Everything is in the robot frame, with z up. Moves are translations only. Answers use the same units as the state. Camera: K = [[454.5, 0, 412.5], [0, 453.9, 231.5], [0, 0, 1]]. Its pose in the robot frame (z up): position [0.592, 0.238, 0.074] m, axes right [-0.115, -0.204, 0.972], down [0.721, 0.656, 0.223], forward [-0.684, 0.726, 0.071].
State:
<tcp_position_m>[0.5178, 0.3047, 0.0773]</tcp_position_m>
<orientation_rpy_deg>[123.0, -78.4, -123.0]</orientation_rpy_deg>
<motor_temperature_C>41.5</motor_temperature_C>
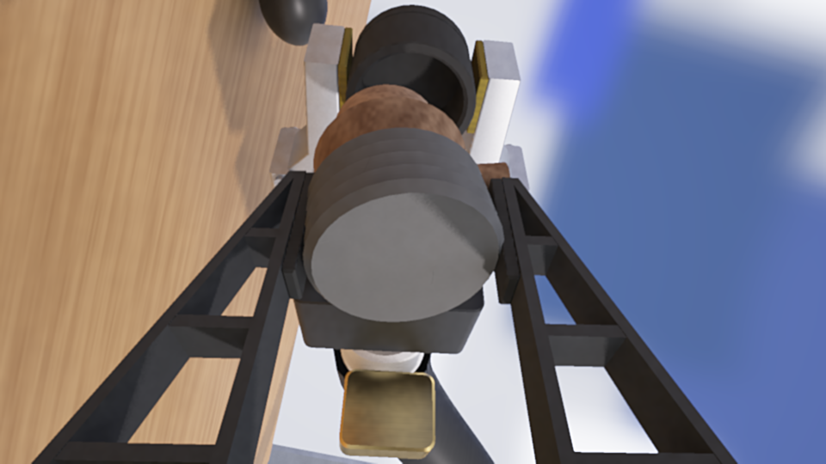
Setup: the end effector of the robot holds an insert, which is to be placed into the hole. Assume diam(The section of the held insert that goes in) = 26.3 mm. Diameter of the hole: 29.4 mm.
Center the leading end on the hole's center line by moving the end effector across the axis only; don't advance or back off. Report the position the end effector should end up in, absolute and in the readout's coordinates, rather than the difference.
[0.5171, 0.3038, 0.0836]

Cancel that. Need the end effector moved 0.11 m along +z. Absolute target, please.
[0.5178, 0.3047, 0.1873]
